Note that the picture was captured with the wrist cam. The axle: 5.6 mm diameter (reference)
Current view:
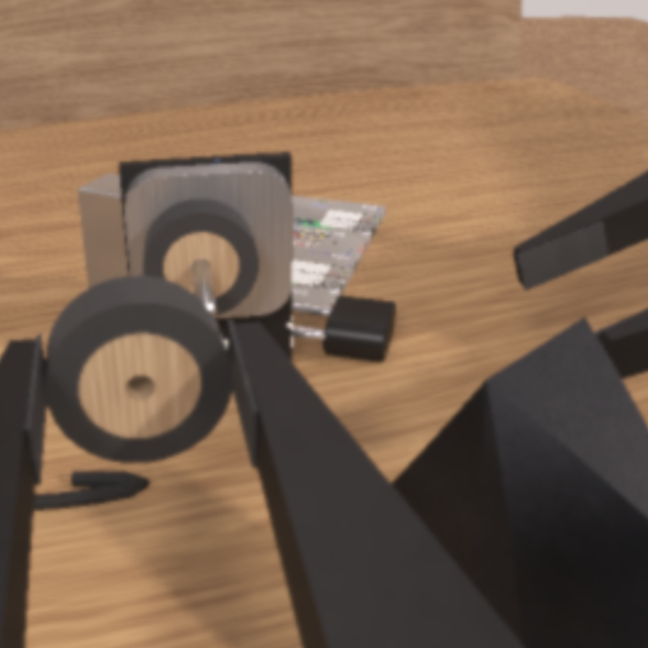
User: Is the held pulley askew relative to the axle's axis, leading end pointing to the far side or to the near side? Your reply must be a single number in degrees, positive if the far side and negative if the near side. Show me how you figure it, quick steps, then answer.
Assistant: Leading end at [134, 355]
10 mm back along its center line: [138, 379]
If it were straight, that would be at [133, 381]
The difference has a component of 1.5 px to the near side
At about 4.15 px/mm, that's 1.5 / 4.15 = 0.4 mm
Its tail end leans asin(0.4 / 10) = 2° that way, so its leading end points to the far side
=> 2

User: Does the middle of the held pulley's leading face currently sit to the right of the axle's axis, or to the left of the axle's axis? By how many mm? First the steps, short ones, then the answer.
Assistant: Leading end at [134, 355], axle at [206, 314]
Gap along the axis ≈ 57.6 mm
Pushed straight on, it lands at [139, 244]
Its miss has a component of 64.1 px left
Scale that way ≈ 3.57 px/mm
Offset = 64.1 / 3.57 = 18.0 mm
=> 18.0 mm left

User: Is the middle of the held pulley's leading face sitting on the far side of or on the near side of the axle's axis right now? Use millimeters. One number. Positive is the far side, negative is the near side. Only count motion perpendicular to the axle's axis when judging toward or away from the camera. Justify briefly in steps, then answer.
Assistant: Leading end at [134, 355], axle at [206, 314]
Gap along the axis ≈ 57.6 mm
Pushed straight on, it lands at [139, 244]
Its miss has a component of 73.1 px to the near side
Scale that way ≈ 3.19 px/mm
Offset = 73.1 / 3.19 = 22.9 mm
=> -22.9

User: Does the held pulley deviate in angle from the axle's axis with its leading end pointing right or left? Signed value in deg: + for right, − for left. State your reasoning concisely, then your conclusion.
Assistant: Leading end at [134, 355]
10 mm back along its center line: [138, 379]
If it were straight, that would be at [133, 381]
The difference has a component of 5.3 px right
At about 4.97 px/mm, that's 5.3 / 4.97 = 1.1 mm
Its tail end leans asin(1.1 / 10) = 6° that way, so its leading end points left
=> -6
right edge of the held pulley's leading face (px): [221, 346]
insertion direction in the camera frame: [-0.05, -0.42, 0.90]
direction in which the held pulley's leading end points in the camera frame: [-0.15, -0.38, 0.91]
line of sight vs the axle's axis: 29 deg
